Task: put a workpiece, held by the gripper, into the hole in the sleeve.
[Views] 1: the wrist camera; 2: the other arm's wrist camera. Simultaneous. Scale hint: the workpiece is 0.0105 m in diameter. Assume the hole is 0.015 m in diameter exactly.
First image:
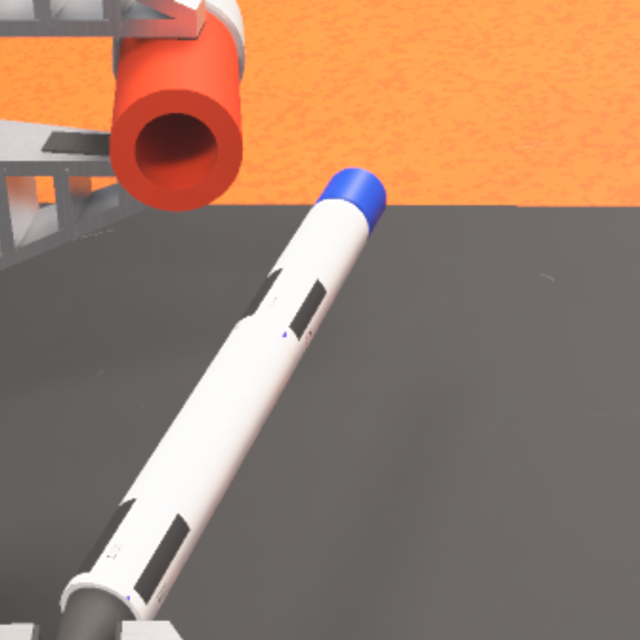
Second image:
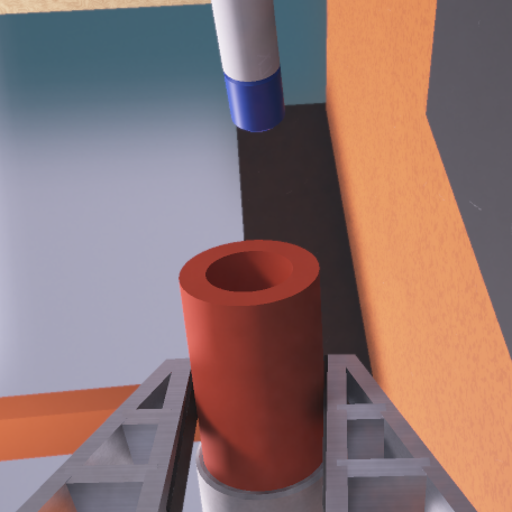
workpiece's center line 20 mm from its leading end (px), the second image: (246, 28)
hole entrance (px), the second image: (249, 270)
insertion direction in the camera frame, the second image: [0.03, 0.88, 0.47]
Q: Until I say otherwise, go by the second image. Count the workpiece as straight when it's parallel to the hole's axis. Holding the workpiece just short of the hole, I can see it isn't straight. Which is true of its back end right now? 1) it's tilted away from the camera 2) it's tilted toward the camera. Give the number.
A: 2
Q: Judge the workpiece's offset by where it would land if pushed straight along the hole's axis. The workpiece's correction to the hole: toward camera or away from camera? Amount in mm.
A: Toward camera, 30.8 mm.
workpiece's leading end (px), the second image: (259, 117)
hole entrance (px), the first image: (176, 151)
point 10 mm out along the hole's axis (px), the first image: (175, 178)
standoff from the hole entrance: 1.72 cm
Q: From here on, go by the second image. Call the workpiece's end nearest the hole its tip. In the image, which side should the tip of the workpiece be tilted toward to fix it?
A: Left
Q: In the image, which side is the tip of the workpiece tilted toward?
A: Right
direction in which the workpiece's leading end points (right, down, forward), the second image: [0.04, 0.66, 0.75]
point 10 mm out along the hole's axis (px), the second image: (244, 217)
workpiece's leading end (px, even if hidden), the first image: (358, 193)
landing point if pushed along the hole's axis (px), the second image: (265, 199)
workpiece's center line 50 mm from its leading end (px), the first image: (262, 352)
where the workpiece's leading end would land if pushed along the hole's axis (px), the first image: (349, 146)
